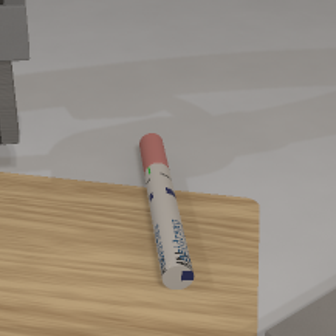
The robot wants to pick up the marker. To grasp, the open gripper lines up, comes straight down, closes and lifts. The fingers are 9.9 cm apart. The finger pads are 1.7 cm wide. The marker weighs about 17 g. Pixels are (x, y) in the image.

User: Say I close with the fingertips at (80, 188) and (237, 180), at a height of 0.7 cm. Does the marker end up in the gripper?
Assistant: Yes
